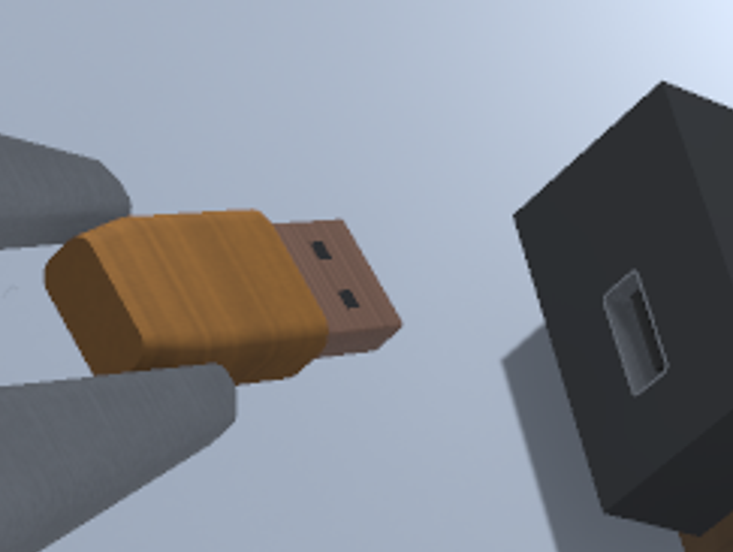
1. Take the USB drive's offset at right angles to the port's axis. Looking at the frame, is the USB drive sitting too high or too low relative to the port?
Too low
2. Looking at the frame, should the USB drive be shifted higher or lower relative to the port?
Higher
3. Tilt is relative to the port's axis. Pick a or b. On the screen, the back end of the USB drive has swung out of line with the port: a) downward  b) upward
a
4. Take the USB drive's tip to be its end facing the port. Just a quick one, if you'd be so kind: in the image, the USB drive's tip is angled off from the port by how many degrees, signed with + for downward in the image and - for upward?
-14°
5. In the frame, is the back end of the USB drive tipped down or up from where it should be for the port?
down
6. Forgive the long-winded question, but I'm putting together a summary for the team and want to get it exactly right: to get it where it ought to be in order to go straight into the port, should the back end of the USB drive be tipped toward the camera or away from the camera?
Away
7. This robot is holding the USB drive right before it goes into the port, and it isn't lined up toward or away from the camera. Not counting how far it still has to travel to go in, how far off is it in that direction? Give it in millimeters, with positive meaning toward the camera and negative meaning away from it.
+3 mm
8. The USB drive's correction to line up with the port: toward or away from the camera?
Away
